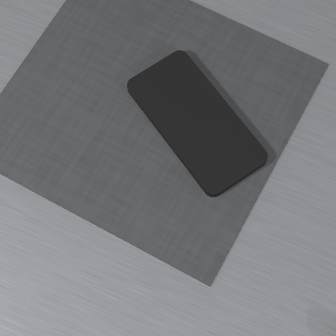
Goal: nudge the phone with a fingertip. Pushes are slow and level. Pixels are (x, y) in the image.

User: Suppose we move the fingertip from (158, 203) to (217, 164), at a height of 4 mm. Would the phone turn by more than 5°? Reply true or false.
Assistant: true
